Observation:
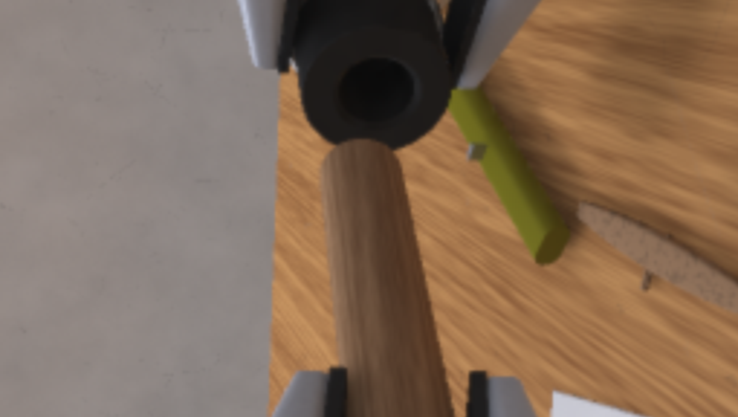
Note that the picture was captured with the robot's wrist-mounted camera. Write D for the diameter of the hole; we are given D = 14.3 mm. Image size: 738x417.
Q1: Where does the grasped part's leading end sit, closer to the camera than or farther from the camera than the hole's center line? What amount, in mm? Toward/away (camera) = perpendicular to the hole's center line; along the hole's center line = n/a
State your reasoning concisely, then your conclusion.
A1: Tip at (360, 175), hole at (377, 94)
Gap along the axis ≈ 24.1 mm
Pushed straight in, it lands at (344, 87)
Its miss has a component of 13.4 px closer to the camera
Scale that way ≈ 4.53 px/mm
Offset = 13.4 / 4.53 = 3.0 mm
Answer: 3.0 mm closer

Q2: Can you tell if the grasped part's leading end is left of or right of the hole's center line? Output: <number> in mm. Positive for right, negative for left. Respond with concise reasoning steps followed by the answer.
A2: Tip at (360, 175), hole at (377, 94)
Gap along the axis ≈ 24.1 mm
Pushed straight in, it lands at (344, 87)
Its miss has a component of 30.8 px left
Scale that way ≈ 5.41 px/mm
Offset = 30.8 / 5.41 = 5.7 mm
Answer: -5.7

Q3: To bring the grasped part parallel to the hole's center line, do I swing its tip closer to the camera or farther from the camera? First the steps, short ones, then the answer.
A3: If it were straight, the grasped part would be seen about 42° from end-on
It's seen about 33° from end-on
Its back end leans 42 - 33 = 9° closer to the camera, so its tip points farther from the camera
Answer: Closer
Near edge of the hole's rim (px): (371, 62)
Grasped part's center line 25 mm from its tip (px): (375, 268)
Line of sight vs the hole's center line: 37°
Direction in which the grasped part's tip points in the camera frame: [-0.15, -0.71, 0.69]
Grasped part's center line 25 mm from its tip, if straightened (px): (381, 284)
